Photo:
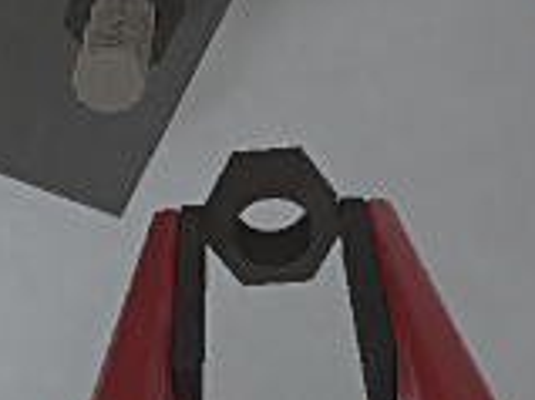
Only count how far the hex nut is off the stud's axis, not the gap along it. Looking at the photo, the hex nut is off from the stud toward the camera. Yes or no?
No

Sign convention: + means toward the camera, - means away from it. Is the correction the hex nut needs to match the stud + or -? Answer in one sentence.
The correction is +.

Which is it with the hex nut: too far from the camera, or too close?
Too far from the camera, 13 mm.

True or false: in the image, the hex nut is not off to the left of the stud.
True

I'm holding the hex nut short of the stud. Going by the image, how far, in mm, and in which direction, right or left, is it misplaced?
18 mm, right
